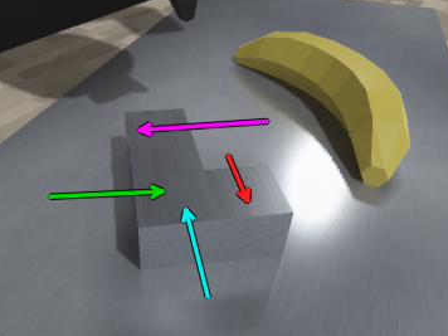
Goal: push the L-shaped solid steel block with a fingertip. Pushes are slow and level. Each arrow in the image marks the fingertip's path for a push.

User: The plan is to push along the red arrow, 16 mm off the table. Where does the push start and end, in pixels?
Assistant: From (228, 156) to (247, 200)

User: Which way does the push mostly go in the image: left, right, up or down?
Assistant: down

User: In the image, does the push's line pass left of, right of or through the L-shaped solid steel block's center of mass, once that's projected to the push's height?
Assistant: Right of it

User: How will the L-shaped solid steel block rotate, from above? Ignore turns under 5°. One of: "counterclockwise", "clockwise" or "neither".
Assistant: clockwise
